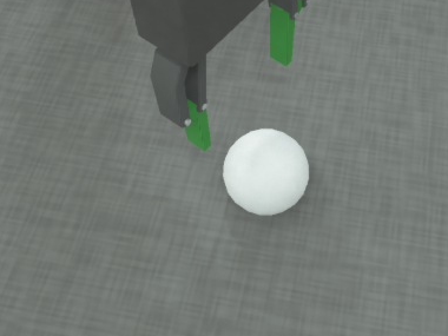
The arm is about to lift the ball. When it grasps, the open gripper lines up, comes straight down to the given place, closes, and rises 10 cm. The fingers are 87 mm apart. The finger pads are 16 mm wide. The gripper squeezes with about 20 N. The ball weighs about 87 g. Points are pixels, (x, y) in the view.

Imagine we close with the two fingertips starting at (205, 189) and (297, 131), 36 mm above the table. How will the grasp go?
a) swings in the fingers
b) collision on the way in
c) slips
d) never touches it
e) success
e
